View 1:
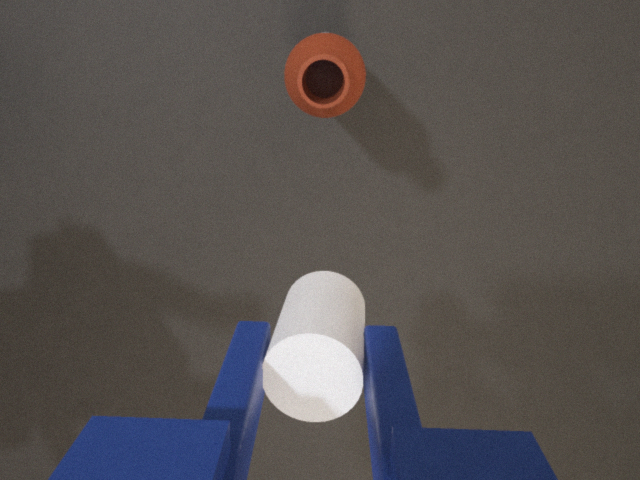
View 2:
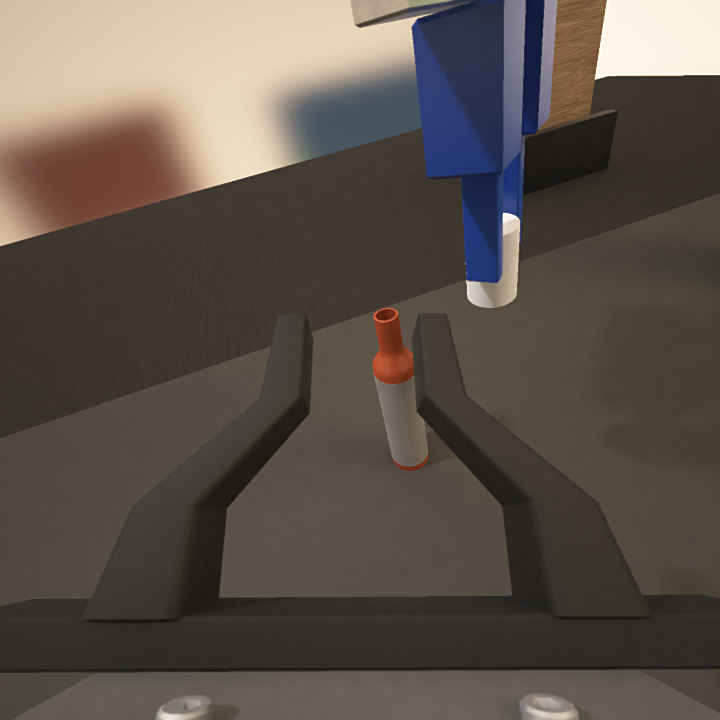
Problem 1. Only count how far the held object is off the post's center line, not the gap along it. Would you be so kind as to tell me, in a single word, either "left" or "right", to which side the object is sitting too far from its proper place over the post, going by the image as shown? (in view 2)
right

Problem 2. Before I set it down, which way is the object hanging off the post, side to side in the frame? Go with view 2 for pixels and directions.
Right

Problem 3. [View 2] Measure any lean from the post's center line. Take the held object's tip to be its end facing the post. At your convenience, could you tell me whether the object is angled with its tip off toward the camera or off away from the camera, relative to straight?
Away

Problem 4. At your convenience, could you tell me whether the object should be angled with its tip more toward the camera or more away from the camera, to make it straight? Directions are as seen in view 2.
Toward

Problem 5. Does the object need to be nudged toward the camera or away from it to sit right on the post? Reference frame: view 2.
Away from it

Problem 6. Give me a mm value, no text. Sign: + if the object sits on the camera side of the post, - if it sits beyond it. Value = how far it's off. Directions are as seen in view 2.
16

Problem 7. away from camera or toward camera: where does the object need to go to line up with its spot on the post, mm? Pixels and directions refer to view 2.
away from camera, 16 mm
